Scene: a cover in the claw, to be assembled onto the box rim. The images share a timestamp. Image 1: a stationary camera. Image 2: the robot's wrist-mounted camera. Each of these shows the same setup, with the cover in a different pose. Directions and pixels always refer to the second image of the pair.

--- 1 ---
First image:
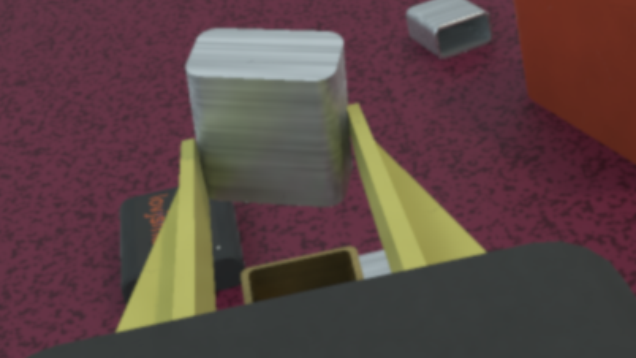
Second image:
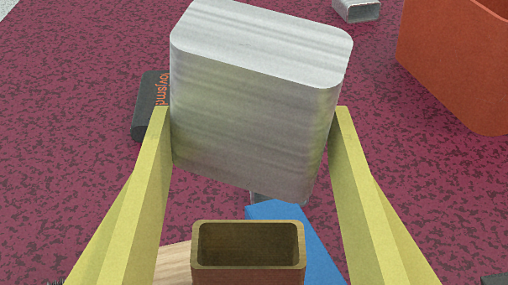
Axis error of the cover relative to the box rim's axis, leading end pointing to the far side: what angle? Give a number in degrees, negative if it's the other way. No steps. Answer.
0.0

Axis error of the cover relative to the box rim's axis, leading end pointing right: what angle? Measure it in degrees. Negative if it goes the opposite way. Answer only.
-5.0

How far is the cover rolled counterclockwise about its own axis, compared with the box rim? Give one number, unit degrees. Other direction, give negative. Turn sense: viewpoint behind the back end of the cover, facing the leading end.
-17.7

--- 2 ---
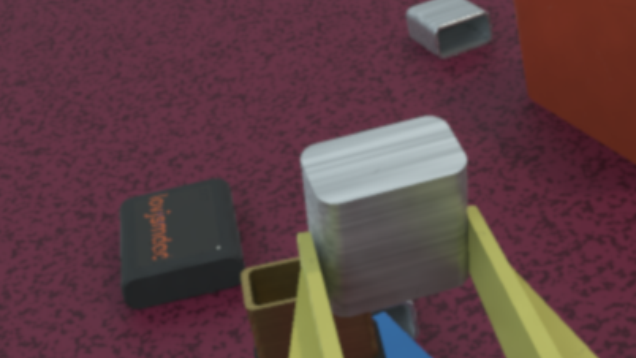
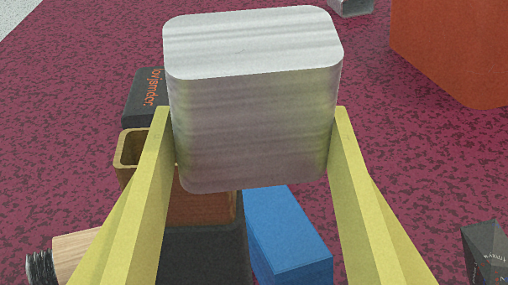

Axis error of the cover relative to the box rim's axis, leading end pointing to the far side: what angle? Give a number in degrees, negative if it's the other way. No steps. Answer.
5.2

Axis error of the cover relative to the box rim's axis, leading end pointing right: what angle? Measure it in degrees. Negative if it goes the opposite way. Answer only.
-3.4

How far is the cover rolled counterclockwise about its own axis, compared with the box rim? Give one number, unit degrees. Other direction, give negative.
7.7

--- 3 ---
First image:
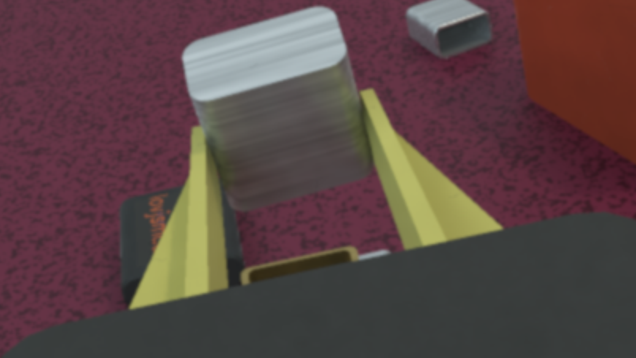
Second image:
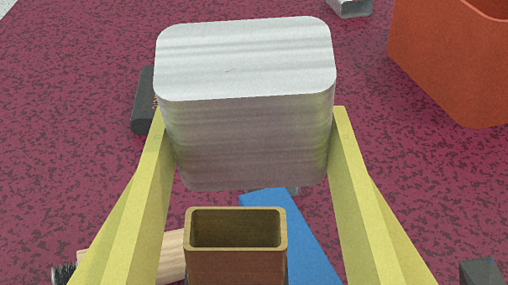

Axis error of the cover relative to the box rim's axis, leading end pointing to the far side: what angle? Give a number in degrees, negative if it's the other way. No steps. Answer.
8.1

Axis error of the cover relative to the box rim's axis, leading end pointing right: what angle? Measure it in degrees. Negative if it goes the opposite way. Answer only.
3.5

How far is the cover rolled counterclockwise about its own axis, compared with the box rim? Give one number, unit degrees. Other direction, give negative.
1.4

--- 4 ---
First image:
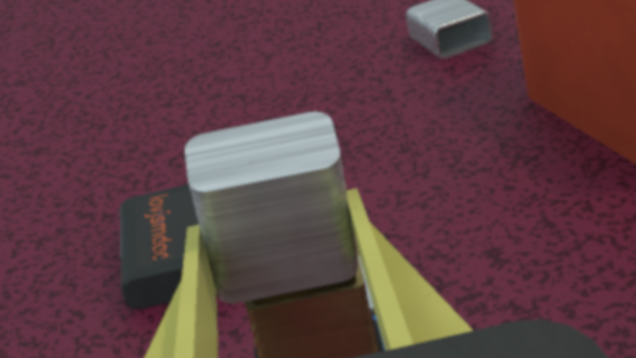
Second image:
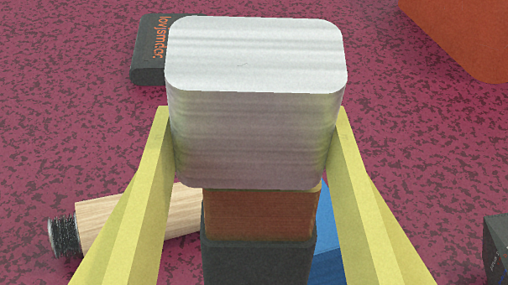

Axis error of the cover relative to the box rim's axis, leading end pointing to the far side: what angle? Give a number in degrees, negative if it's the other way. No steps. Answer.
3.2

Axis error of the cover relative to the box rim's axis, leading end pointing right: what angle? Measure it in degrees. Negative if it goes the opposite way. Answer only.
-1.2

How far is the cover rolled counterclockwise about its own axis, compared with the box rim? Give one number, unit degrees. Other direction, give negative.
0.0

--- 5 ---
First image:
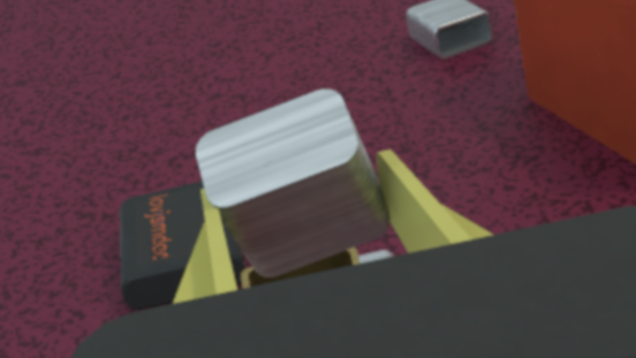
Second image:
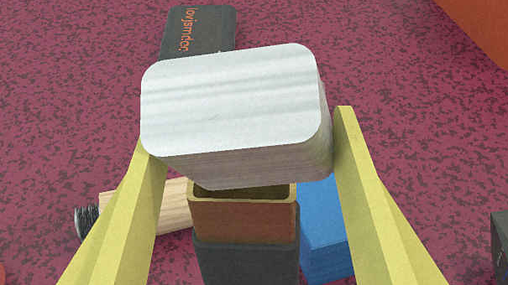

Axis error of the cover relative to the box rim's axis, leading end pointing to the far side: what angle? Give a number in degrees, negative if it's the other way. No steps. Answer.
19.0

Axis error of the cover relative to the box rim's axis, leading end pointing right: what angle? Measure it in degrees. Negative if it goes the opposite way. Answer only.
10.7

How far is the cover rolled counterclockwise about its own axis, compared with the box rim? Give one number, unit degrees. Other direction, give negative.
3.2
